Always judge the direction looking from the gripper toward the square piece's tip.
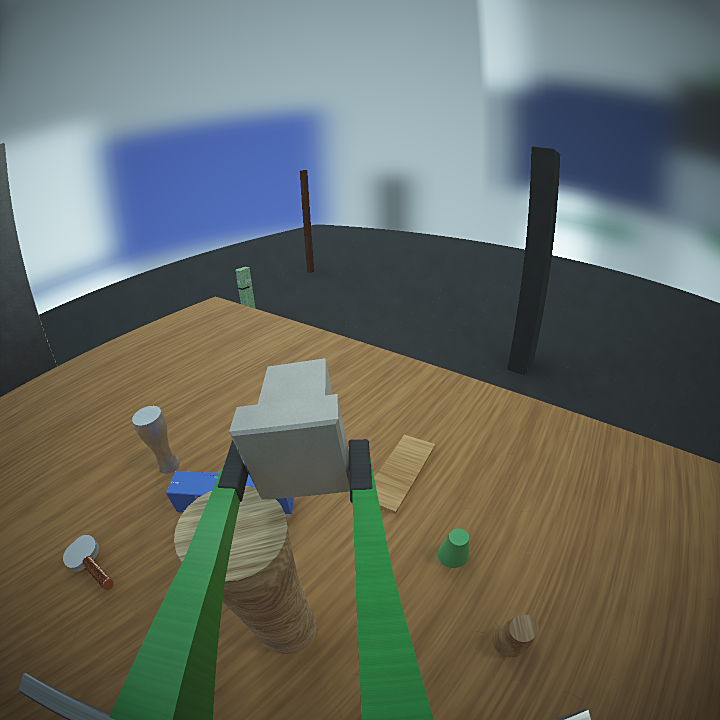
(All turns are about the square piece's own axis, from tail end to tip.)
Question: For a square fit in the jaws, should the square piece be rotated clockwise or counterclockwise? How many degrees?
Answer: clockwise, 7°
